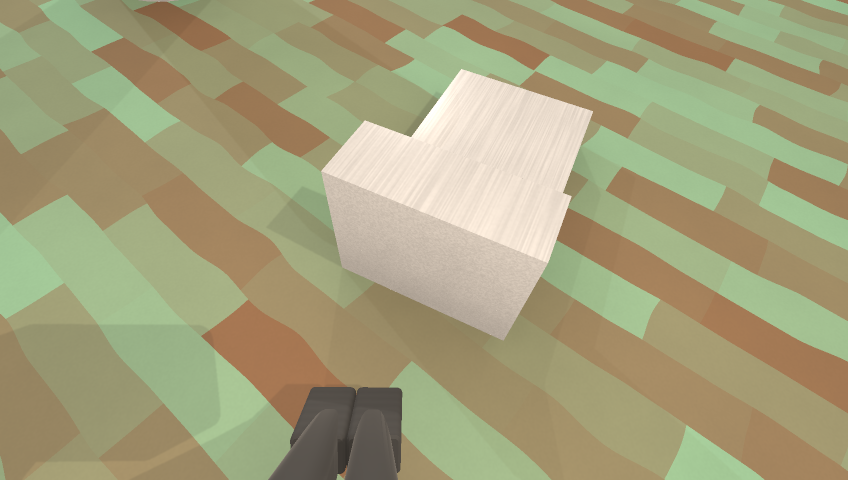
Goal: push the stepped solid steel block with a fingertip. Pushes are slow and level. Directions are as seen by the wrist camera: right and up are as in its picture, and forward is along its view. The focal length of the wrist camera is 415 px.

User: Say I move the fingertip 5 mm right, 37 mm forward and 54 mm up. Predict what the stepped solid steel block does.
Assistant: It slides, and turns clockwise by about 20° (seen from above).

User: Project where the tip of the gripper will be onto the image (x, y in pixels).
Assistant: [391, 183]
